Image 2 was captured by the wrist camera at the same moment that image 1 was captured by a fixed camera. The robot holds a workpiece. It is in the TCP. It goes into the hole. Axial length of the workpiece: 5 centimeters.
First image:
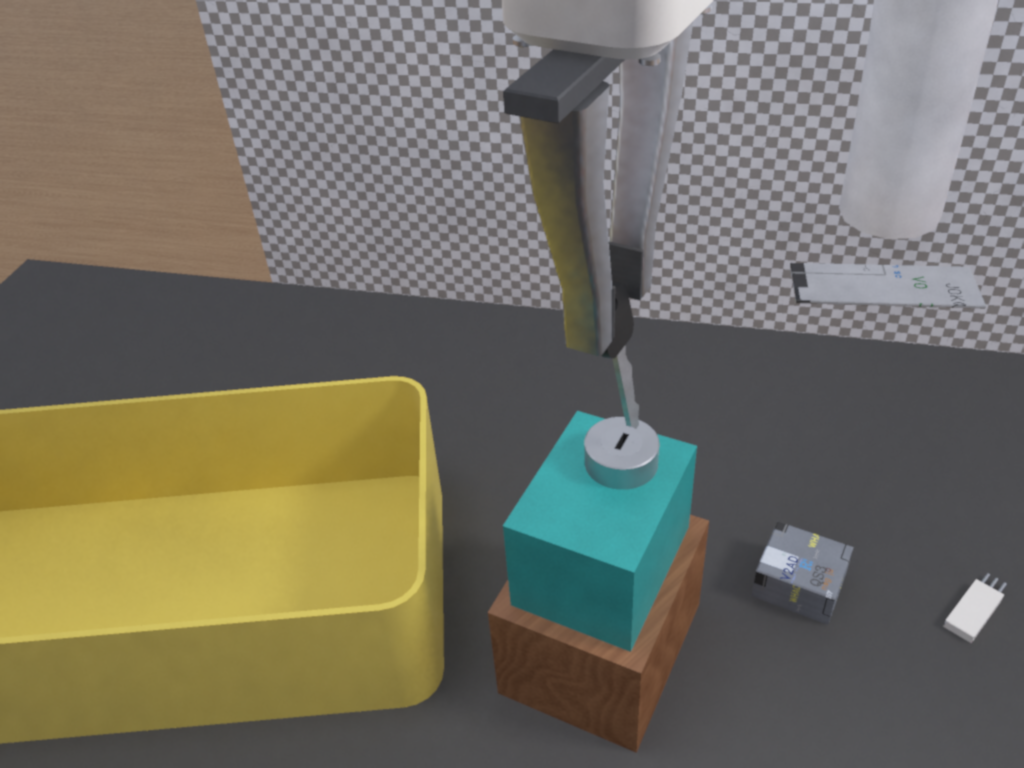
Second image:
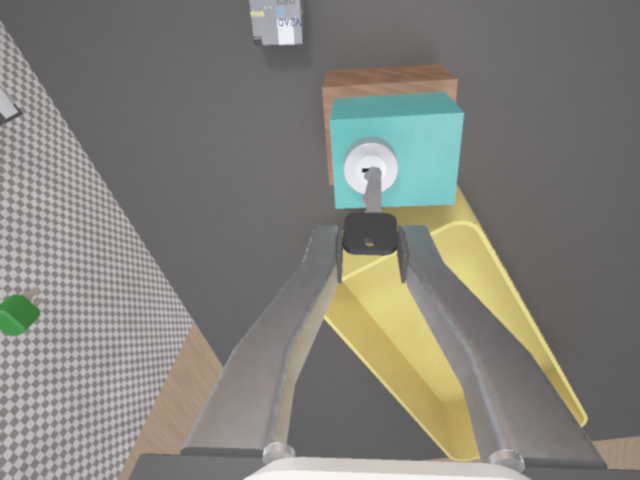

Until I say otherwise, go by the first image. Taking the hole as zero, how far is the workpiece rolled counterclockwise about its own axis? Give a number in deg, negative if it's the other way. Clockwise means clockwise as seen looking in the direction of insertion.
-2
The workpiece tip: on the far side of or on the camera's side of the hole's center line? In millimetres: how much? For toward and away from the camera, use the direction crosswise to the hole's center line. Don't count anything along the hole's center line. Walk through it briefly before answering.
The first image: tip at (635, 426), hole at (621, 441)
The second image: tip at (372, 168), hole at (370, 170)
Let g be the gap along the axis, d the offset away from the first image's camera, and s the offset to the right in the first image
s ≈ 4.3 mm
In the first image it looks 5.1 mm out along the axis: 0.71 g + 0.7 d - 0.01 s = 5.1
In the second image it looks 0.9 mm across the axis (right is positive): -0.96 d - 0.28 s = 0.9
Solving: g = 9.4 mm, d = -2.2 mm
Answer: camera's side, 2.2 mm
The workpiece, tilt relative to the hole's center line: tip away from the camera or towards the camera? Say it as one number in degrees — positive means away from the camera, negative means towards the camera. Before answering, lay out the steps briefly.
Tip at (635, 426)
30 mm back along its center line: (619, 349)
If it were straight, that would be at (637, 356)
The difference has a component of 8.2 px away from the camera
At about 2.04 px/mm, that's 8.2 / 2.04 = 4.0 mm
Its back end leans asin(4.0 / 30) = 8° that way, so its tip points towards the camera
Answer: -8
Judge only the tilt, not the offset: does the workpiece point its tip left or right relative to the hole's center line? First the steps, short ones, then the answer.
Tip at (635, 426)
30 mm back along its center line: (619, 349)
If it were straight, that would be at (637, 356)
The difference has a component of 18.3 px left
At about 3.23 px/mm, that's 18.3 / 3.23 = 5.7 mm
Its back end leans asin(5.7 / 30) = 11° that way, so its tip points right
Answer: right
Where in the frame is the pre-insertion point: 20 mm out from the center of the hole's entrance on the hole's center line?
(622, 397)
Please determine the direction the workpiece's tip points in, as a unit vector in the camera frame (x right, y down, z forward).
[0.23, 0.83, 0.51]
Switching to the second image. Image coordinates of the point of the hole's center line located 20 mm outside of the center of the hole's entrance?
(372, 188)
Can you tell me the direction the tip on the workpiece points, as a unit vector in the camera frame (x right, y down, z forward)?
[0.10, -0.70, 0.71]
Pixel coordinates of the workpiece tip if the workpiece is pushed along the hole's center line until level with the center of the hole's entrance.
(371, 160)
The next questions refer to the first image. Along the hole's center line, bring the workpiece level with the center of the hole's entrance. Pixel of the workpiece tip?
(634, 446)
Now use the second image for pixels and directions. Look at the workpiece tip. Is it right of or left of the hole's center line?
right
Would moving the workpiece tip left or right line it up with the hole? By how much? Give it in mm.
left, 0.9 mm
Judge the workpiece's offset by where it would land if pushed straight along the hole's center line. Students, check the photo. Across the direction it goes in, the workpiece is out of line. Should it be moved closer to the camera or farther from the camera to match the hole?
Farther
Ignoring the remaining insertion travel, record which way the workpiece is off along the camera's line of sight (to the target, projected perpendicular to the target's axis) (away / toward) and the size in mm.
Toward, 4.7 mm
